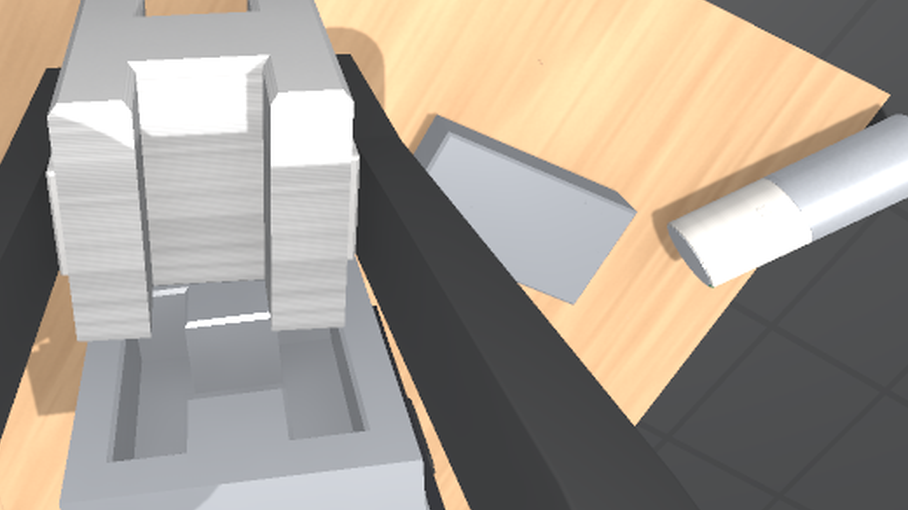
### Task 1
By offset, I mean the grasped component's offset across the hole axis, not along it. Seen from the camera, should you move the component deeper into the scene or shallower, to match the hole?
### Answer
Deeper
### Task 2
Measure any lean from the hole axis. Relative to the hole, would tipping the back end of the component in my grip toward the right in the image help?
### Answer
No
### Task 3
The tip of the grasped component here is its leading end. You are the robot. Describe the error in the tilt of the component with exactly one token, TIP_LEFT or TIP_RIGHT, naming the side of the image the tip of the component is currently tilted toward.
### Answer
TIP_LEFT
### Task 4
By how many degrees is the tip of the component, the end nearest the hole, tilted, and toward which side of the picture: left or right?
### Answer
5° to the left
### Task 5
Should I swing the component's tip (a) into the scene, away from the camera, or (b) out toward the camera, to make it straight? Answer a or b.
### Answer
b
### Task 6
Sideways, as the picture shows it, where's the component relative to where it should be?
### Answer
Too far left
